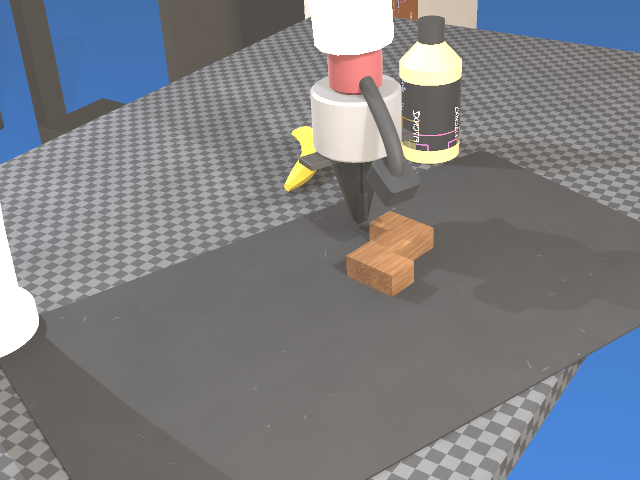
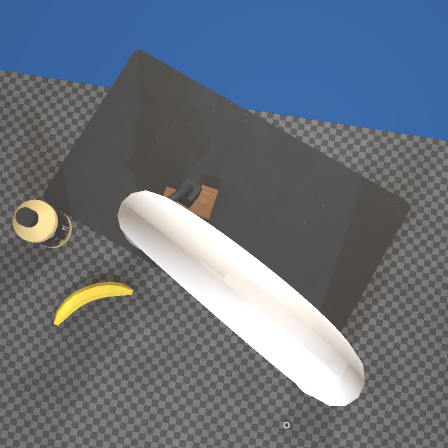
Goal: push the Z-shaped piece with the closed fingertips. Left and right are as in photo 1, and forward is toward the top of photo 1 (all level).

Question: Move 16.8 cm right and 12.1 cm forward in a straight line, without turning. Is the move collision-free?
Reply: Yes.
